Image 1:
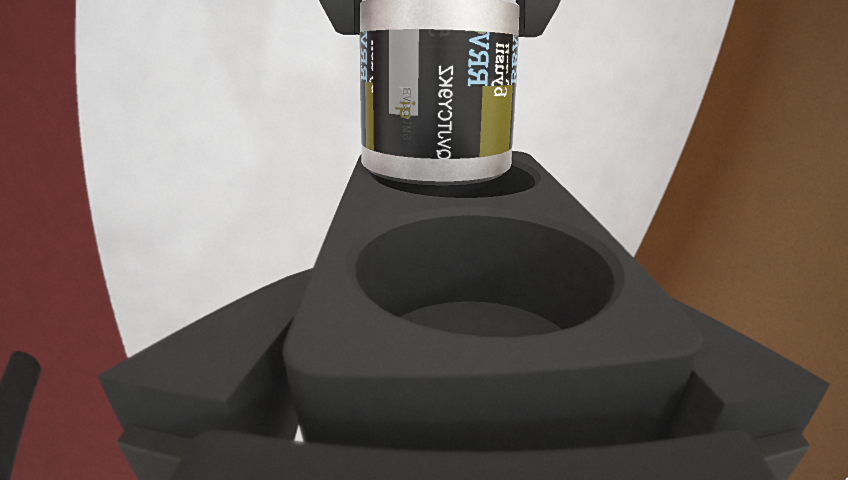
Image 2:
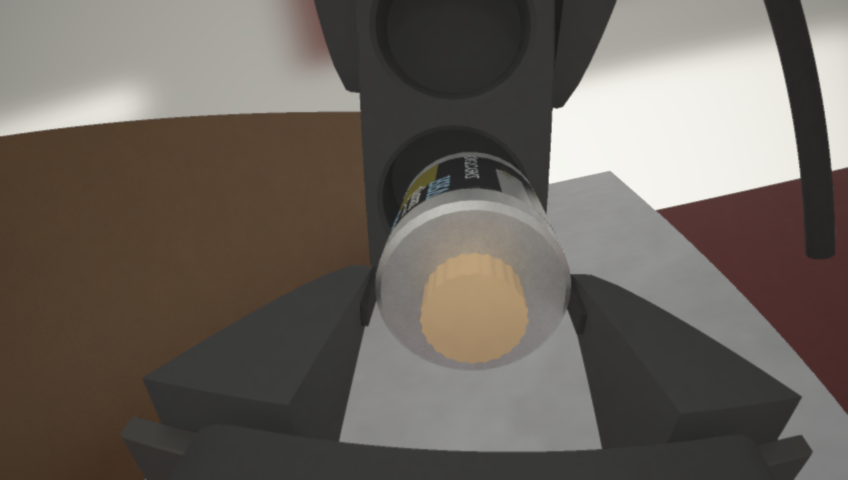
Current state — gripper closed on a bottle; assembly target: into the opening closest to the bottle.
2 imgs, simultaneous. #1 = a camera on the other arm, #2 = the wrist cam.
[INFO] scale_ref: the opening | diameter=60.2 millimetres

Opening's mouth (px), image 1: (455, 170)
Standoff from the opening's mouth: 0.3 mm
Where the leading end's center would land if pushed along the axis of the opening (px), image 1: (436, 165)
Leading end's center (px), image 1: (436, 164)

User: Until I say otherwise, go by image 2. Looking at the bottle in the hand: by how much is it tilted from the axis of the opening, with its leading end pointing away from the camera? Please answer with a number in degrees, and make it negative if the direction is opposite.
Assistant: 0.1

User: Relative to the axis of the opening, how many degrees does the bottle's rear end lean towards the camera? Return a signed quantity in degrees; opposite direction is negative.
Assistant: 0.1
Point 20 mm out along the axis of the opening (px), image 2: (453, 219)
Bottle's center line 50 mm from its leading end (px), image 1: (439, 35)

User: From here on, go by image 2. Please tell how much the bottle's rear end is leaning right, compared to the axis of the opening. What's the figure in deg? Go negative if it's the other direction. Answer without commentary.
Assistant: -0.3

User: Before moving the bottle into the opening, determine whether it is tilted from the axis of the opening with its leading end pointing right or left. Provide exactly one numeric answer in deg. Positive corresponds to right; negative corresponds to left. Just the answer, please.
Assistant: 0.3
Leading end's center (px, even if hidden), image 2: (470, 219)

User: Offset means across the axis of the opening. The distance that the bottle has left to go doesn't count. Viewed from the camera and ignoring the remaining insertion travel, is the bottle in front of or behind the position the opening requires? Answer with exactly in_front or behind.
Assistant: behind

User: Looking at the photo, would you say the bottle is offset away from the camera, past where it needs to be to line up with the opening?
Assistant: Yes
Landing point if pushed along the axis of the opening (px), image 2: (470, 219)
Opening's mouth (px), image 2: (453, 202)
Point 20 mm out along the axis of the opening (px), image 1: (457, 118)
